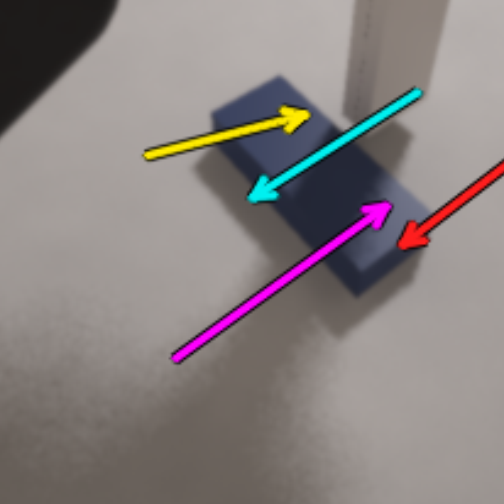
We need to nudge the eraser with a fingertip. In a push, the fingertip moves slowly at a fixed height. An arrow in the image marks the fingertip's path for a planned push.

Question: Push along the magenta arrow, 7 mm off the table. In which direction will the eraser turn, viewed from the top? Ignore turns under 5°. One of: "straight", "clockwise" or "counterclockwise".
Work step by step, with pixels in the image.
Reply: The push goes from [176, 358] to [386, 206].
In the image, it goes mostly right.
The center of mass is at [314, 175].
The push's line passes below the center of mass.
Pushing right, below the center of mass, turns it counterclockwise.
Answer: counterclockwise
